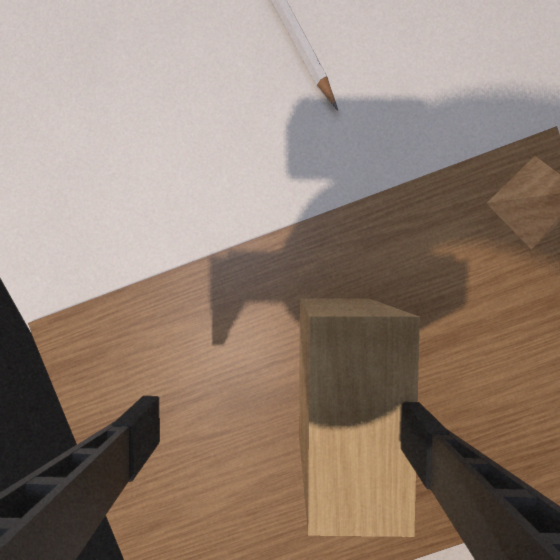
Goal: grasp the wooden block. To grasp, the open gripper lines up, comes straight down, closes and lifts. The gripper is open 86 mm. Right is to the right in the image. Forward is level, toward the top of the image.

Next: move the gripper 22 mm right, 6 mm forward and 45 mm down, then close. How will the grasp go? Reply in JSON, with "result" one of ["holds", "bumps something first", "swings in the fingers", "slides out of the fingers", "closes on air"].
{"result": "holds"}

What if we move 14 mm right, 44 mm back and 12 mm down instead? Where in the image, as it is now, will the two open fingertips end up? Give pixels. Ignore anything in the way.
(210, 509) and (421, 515)

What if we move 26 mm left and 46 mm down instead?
(151, 370) and (313, 374)
